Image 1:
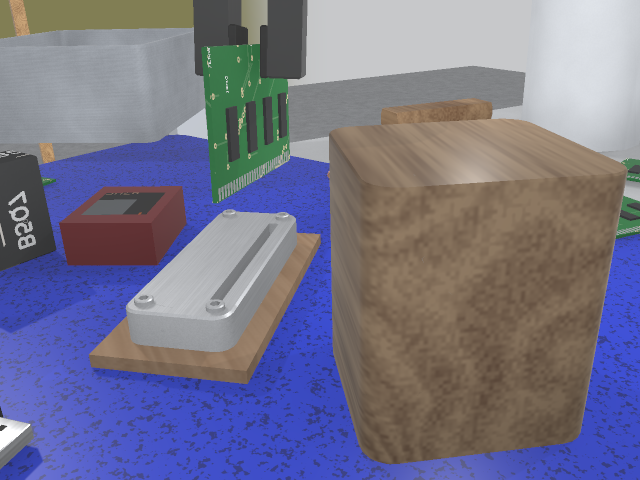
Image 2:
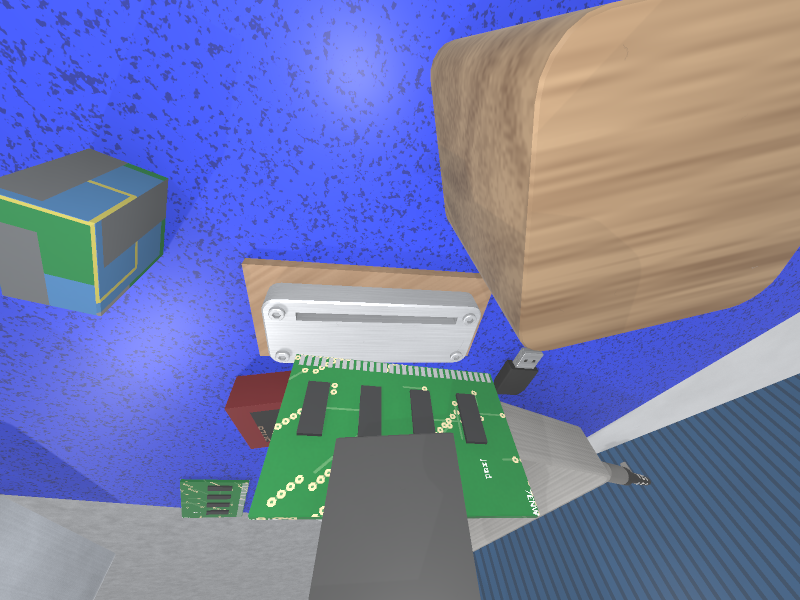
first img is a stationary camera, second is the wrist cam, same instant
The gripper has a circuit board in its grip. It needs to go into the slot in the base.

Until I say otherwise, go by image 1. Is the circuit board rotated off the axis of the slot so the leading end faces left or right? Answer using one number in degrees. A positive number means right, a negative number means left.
-1
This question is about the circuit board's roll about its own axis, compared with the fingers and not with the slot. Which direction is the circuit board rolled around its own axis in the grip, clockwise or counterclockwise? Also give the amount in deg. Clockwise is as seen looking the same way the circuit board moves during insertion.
14° clockwise
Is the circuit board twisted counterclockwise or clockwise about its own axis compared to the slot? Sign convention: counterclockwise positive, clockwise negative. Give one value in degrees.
-4
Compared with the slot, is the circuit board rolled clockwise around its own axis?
Yes
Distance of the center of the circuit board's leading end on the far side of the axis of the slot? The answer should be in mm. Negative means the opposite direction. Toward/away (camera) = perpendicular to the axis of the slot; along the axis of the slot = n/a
-5.0
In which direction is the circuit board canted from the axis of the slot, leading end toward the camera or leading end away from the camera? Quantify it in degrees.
4° toward
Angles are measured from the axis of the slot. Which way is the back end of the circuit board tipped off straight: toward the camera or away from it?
The back end is tipped away from the camera.
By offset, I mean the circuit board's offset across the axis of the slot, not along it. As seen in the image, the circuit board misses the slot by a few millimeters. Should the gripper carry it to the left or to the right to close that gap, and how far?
To the left, 4.5 mm
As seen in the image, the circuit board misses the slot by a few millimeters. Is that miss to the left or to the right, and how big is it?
To the right, 4.5 mm
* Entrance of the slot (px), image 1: (248, 256)
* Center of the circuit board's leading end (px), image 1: (256, 178)
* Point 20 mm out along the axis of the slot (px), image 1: (244, 202)
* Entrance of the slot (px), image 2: (380, 319)
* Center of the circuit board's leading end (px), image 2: (399, 365)
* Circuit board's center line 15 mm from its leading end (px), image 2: (401, 407)
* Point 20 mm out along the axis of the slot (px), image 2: (384, 356)
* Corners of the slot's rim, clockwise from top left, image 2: (295, 312), (457, 317), (455, 324), (296, 320)
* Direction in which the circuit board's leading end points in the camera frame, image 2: [-0.08, -0.62, 0.78]
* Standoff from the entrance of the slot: 29.3 mm
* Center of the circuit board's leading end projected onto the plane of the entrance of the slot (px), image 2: (390, 307)
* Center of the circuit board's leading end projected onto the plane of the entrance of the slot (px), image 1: (262, 261)
